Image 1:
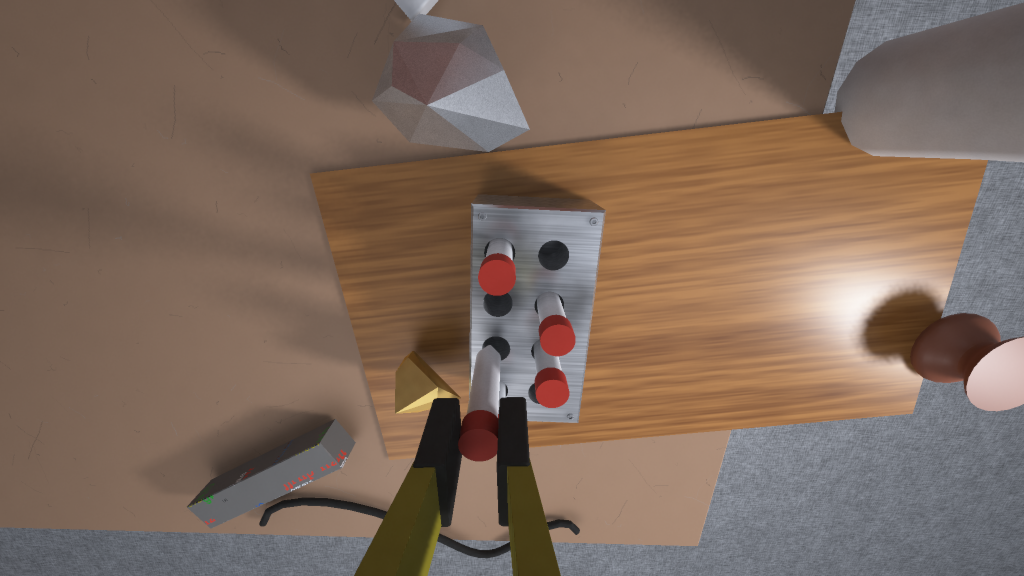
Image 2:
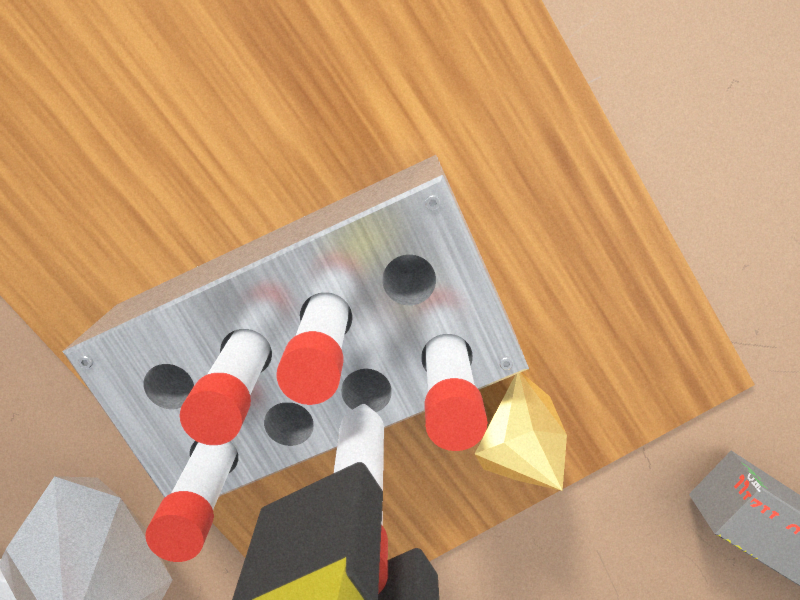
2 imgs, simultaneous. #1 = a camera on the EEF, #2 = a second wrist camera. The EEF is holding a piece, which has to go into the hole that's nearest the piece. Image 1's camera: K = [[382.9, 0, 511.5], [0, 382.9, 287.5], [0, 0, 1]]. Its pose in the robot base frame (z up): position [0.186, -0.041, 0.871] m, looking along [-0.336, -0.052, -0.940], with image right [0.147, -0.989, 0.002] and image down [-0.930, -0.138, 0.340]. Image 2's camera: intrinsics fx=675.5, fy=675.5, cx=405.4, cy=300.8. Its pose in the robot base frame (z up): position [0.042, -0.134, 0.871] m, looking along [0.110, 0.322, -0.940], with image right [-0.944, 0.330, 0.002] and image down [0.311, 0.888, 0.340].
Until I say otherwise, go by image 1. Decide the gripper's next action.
Shift the piece 3.5 mm to the right and 2.3 mm away from the viewer. Then guide it straight in.

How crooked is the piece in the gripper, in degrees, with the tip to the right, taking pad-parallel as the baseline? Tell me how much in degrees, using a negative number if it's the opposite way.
0
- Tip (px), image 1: [489, 347]
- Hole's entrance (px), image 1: [496, 349]
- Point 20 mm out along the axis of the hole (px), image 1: [494, 369]
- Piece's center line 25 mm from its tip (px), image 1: [486, 374]
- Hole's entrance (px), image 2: [366, 391]
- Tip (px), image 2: [363, 408]
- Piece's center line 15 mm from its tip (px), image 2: [361, 434]
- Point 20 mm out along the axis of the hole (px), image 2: [362, 425]
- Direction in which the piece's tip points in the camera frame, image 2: [-0.02, -0.33, 0.94]
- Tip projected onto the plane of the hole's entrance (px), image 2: [364, 403]
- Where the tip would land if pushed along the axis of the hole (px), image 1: [490, 344]

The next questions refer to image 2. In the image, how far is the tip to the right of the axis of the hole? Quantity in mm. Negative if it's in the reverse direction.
-0.3
